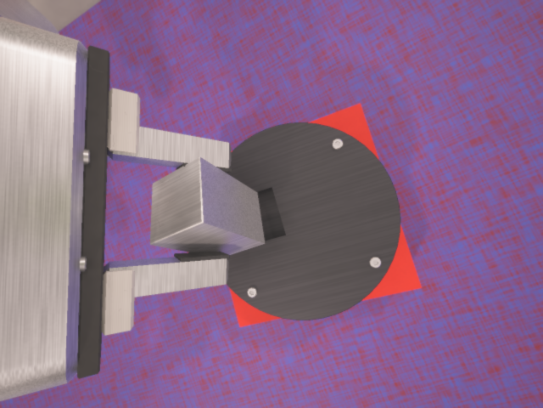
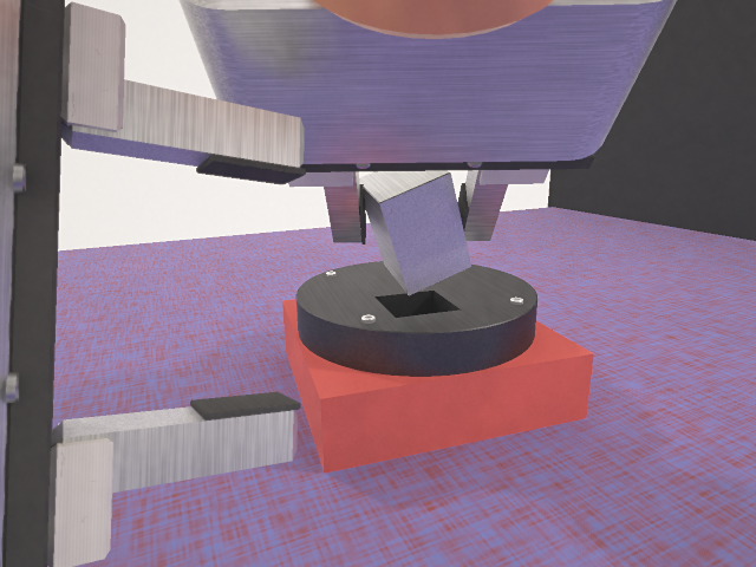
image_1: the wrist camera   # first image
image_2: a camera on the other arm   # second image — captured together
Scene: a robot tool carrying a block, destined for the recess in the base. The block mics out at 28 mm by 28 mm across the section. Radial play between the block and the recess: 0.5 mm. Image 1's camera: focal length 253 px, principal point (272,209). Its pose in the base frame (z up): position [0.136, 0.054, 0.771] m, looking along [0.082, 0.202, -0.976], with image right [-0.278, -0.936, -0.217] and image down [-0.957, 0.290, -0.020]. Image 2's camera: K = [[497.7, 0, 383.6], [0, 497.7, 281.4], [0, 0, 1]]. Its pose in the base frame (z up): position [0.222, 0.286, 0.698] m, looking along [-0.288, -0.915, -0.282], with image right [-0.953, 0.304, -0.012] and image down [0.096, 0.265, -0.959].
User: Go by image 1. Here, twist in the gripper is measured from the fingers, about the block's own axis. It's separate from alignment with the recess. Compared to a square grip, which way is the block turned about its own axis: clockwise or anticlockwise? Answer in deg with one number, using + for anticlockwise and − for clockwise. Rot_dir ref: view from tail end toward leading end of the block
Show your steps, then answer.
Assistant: Across its leading end, its midline runs from (236,201) to (241,251)
Square in the fingers, that would run from (243,200) to (234,252)
So it's rolled about 21° anticlockwise
So: 21
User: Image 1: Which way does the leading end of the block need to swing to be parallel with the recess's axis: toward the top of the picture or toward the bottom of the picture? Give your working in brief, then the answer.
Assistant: Leading end at (239,225)
30 mm back along its center line: (196,209)
If it were straight, that would be at (213,228)
The difference has a component of 20.9 px toward the top of the picture
At about 2.39 px/mm, that's 20.9 / 2.39 = 8.7 mm
Its tail end leans asin(8.7 / 30) = 17° that way, so its leading end points toward the bottom of the picture
So: Up
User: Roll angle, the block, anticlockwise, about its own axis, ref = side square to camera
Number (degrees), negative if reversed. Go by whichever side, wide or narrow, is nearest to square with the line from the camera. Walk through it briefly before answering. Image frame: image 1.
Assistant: Across its leading end, its midline runs from (236,201) to (241,251)
Square to the camera, that would run from (248,200) to (229,250)
So it's rolled about 35° anticlockwise
So: 35
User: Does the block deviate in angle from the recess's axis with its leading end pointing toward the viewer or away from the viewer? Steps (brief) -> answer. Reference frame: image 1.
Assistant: Leading end at (239,225)
30 mm back along its center line: (196,209)
If it were straight, that would be at (213,228)
The difference has a component of 18.6 px away from the viewer
At about 2.19 px/mm, that's 18.6 / 2.19 = 8.5 mm
Its tail end leans asin(8.5 / 30) = 16° that way, so its leading end points toward the viewer
So: Toward
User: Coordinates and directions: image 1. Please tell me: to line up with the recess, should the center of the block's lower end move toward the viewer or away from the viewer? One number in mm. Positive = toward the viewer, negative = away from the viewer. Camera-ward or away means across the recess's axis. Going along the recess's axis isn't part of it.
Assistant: 4.3
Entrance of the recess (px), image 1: (255,218)
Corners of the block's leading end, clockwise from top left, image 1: (216,210), (257,192), (265,243), (220,258)
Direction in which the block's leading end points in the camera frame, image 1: [0.50, 0.28, 0.82]
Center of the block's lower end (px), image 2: (426,266)
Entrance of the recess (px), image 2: (416,303)
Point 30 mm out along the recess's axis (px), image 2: (416,235)
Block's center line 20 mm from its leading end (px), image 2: (414,225)
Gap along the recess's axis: 17.5 mm
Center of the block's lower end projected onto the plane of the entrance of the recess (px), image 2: (425,305)
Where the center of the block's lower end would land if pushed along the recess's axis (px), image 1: (249,224)
